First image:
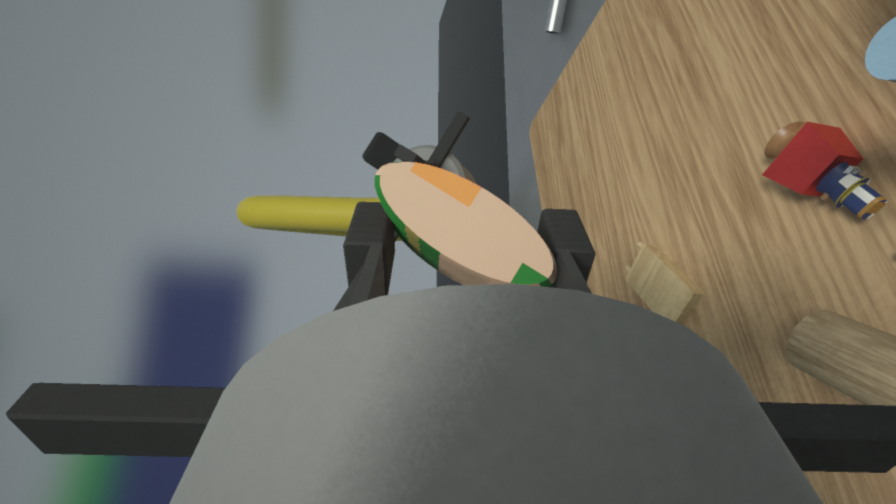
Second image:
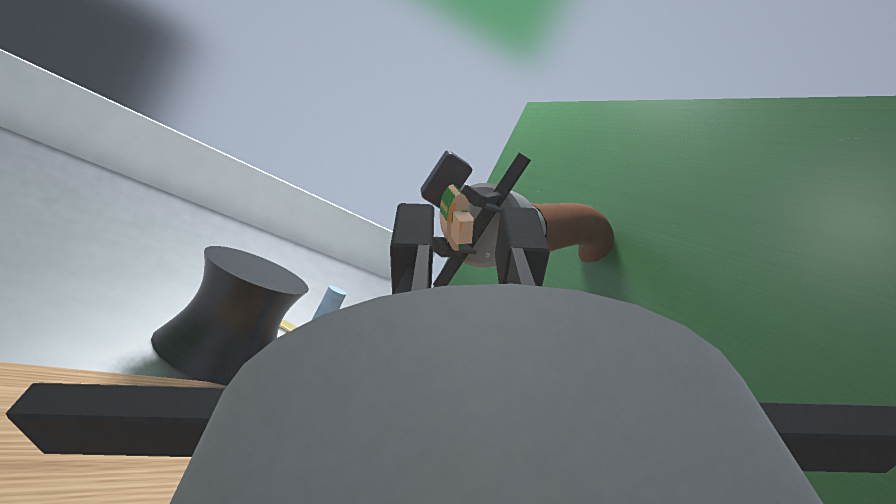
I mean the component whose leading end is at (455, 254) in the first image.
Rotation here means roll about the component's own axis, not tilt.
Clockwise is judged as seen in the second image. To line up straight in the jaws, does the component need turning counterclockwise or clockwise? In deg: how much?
clockwise, 30°

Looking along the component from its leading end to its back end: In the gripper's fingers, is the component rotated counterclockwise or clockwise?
counterclockwise

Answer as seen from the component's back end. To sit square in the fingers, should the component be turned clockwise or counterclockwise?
counterclockwise
